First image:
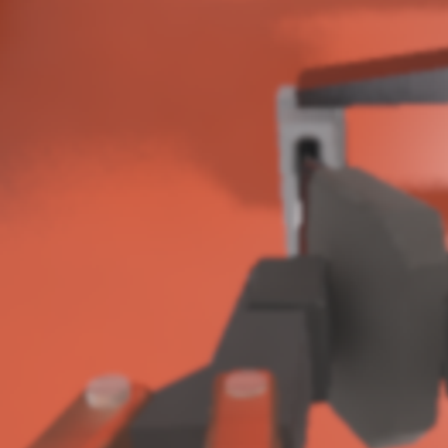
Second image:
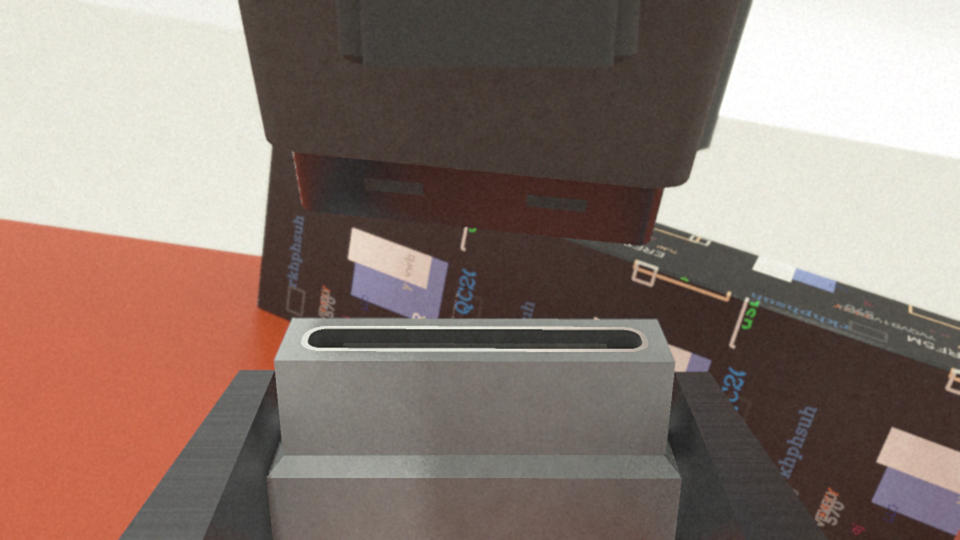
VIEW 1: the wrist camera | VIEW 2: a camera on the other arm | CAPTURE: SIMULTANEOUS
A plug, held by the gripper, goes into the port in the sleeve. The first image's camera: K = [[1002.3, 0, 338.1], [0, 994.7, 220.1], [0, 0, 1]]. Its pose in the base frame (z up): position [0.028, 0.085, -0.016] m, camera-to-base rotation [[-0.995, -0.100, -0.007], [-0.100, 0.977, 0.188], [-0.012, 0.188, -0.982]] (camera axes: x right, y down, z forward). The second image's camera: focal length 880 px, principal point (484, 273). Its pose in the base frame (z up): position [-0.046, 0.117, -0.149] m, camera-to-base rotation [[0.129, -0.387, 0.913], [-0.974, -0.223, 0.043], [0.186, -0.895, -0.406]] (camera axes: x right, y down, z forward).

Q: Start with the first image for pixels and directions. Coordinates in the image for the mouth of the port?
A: (312, 227)

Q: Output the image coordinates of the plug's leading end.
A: (307, 256)

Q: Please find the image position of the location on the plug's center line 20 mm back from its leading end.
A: (360, 299)

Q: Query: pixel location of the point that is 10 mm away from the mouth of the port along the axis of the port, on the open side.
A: (308, 249)

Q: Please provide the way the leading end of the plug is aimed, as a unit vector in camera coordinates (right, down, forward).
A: [-0.42, -0.29, 0.86]

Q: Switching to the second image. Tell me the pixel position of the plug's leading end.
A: (476, 214)

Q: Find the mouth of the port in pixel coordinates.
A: (475, 339)

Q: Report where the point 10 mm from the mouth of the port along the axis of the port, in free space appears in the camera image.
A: (475, 246)

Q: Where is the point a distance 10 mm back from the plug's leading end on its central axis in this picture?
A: (479, 133)

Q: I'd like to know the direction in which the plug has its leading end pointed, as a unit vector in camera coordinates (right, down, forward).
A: [-0.03, 0.65, 0.76]

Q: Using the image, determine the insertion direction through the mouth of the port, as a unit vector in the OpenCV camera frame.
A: [-0.01, 0.92, 0.39]

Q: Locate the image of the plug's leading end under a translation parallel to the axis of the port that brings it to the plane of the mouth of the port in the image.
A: (475, 339)

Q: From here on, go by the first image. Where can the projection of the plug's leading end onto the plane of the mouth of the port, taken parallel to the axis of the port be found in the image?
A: (312, 227)

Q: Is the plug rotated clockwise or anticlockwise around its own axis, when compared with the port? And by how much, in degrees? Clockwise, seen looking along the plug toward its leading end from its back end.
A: 6° clockwise

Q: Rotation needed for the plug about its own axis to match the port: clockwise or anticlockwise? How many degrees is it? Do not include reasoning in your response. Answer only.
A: 6° anticlockwise

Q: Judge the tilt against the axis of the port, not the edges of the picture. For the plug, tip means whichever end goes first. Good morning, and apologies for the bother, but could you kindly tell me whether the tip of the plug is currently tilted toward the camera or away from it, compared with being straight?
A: Away

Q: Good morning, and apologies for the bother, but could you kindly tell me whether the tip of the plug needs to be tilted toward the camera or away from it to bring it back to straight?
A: Toward

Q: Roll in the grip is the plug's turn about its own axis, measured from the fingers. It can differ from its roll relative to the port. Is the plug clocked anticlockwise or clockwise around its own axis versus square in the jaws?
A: clockwise

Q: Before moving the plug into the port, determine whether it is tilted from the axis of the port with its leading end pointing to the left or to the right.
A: left

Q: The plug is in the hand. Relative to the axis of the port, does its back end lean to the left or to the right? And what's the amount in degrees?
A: 26° right
